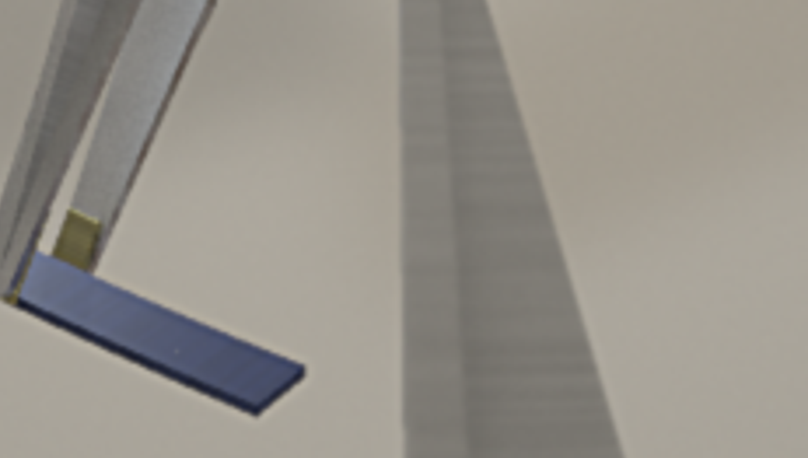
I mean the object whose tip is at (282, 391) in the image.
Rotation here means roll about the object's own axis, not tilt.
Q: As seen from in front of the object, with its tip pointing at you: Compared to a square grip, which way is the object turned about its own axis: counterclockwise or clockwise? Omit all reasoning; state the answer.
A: Counterclockwise
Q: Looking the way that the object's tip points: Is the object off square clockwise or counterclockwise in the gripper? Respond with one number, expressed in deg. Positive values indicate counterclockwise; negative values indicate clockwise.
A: -29
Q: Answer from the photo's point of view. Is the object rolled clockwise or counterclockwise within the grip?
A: Counterclockwise
